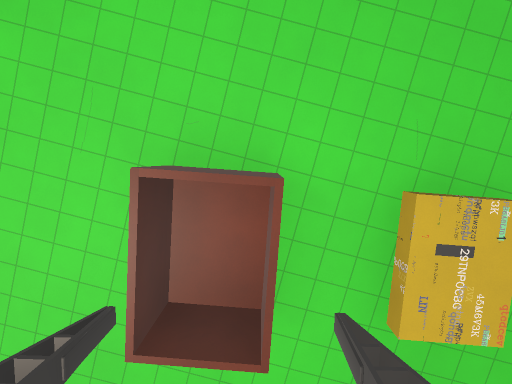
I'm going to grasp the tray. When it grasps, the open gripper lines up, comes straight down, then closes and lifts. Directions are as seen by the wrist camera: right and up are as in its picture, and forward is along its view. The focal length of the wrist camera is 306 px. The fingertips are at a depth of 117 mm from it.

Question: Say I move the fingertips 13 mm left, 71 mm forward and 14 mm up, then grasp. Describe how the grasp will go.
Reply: It's held firmly, and lifts cleanly.

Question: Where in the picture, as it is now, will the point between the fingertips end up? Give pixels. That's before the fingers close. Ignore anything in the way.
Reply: (215, 247)

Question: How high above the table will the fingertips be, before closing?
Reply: 13 mm
